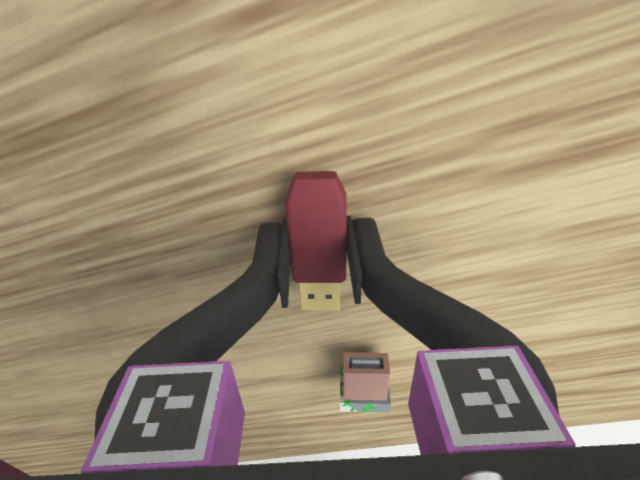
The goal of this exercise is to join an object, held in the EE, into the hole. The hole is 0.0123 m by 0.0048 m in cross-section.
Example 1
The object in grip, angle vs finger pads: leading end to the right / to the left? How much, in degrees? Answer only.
0°
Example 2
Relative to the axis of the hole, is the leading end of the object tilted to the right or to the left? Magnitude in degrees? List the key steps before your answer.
Leading end at (320, 306)
30 mm back along its center line: (317, 221)
If it were straight, that would be at (316, 227)
The difference has a component of 0.1 px to the left
At about 3.71 px/mm, that's 0.1 / 3.71 = 0.0 mm
Its rear end leans asin(0.0 / 30) = 0° that way
So: 0°
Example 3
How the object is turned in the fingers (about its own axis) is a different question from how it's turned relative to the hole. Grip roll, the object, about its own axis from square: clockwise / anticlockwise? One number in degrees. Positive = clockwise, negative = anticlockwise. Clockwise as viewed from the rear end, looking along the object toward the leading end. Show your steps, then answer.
Across its leading end, its midline runs from (301, 305) to (340, 306)
Square in the fingers, that would run from (301, 307) to (340, 305)
So it's rolled about 5° clockwise
So: 5
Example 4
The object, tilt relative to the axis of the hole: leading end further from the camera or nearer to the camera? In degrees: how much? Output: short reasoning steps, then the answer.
If it were straight, the object would be seen about 44° from end-on
It's seen about 49° from end-on
Its rear end leans 49 - 44 = 5° further from the camera, so its leading end points nearer to the camera
So: 5° nearer
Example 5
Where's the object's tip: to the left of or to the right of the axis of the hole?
Left
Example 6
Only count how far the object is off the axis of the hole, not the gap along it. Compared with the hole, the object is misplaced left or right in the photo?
Left
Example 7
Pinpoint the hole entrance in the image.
(366, 362)
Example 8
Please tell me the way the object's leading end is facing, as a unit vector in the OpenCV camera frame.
[0.03, 0.86, 0.51]
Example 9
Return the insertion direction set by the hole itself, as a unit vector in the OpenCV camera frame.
[0.04, 0.81, 0.59]
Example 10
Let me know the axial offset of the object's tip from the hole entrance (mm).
27.8
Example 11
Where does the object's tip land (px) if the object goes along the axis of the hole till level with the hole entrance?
(323, 360)
